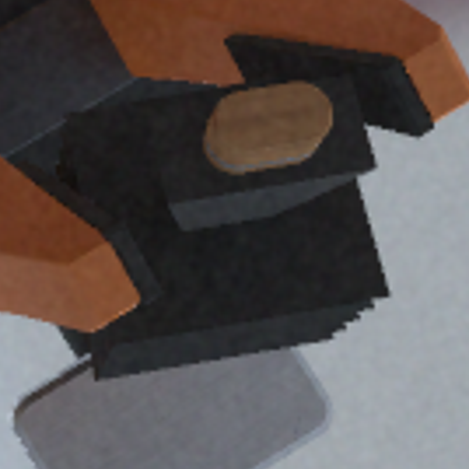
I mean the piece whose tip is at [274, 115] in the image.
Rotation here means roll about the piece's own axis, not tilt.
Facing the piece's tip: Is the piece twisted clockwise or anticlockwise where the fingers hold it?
clockwise
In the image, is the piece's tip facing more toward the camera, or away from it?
toward
